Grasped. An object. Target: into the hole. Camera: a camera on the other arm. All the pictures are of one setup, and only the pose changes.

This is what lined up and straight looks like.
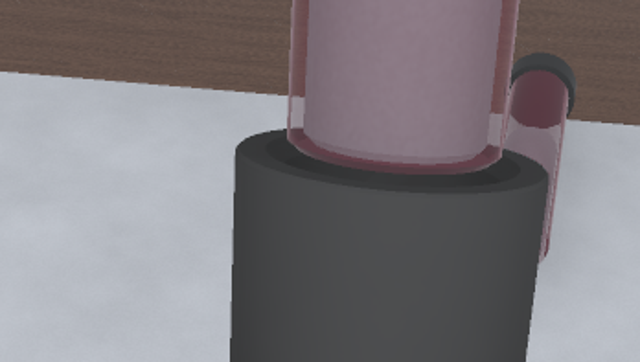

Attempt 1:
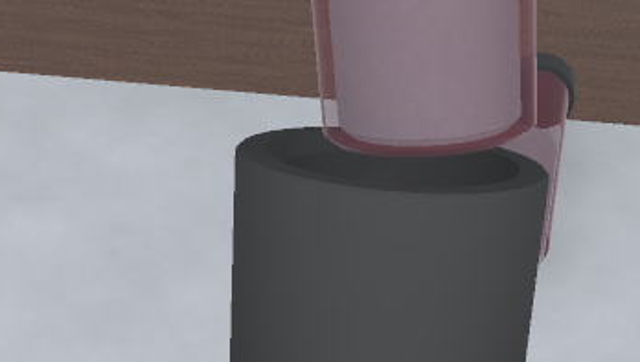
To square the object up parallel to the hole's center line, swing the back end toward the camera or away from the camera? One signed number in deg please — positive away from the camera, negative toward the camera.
3
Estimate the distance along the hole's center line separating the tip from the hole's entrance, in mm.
3 mm

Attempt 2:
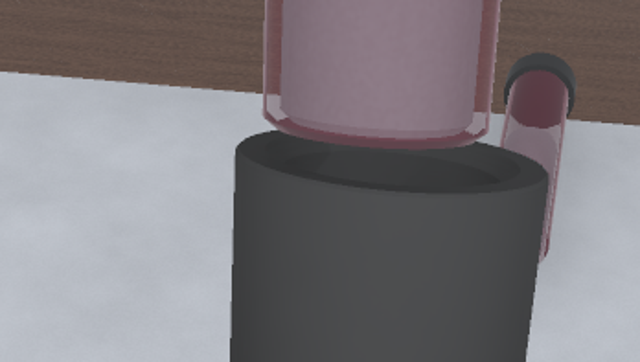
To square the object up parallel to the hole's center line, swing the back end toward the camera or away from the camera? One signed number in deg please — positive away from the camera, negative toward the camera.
-1
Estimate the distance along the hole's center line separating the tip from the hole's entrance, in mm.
4 mm

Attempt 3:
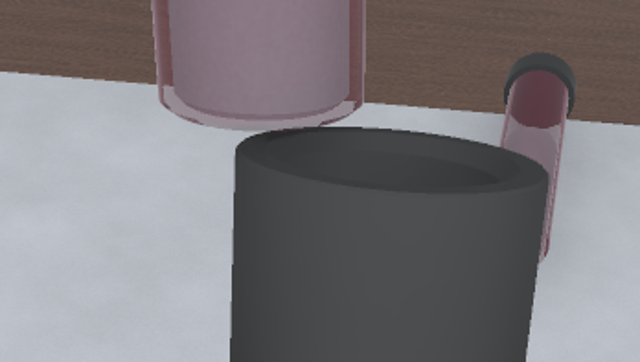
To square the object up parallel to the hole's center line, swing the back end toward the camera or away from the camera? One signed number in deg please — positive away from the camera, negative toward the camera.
6
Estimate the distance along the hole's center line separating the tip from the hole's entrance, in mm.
3 mm

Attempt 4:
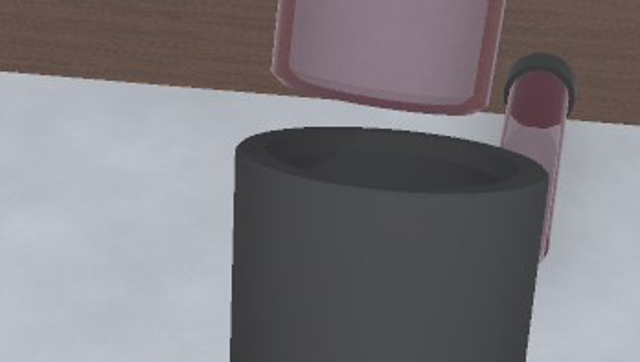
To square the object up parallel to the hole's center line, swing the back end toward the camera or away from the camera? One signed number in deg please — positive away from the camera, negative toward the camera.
-3
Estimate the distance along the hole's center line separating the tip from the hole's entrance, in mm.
6 mm

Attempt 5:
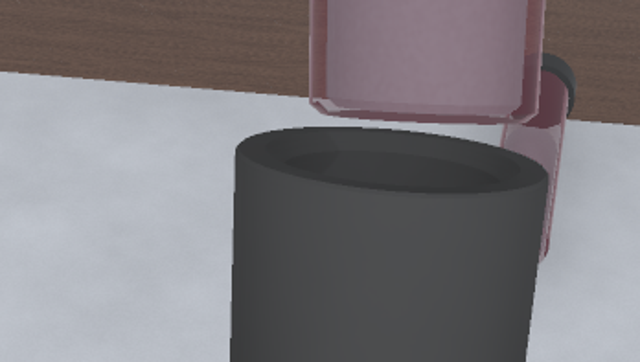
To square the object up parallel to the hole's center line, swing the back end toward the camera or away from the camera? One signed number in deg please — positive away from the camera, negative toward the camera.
-6
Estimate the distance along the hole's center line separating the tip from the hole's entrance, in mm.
6 mm

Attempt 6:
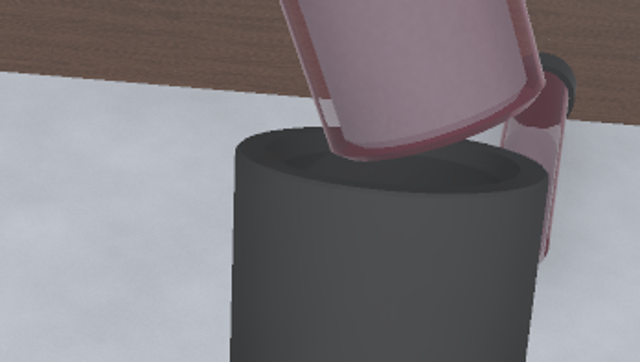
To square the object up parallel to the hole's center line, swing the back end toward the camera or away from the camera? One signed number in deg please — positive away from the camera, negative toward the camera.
4
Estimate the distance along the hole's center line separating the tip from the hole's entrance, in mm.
5 mm

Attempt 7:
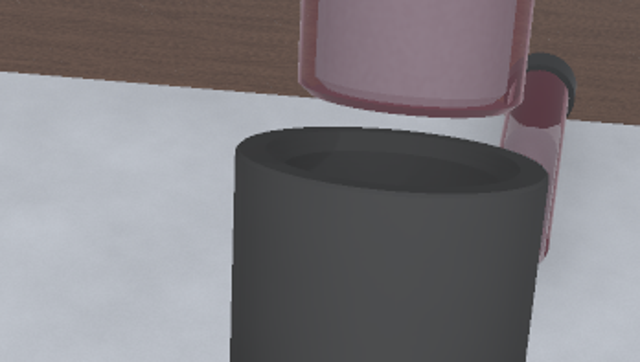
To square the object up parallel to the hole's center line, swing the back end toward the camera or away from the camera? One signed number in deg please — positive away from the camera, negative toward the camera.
0
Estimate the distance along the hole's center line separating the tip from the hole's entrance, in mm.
7 mm
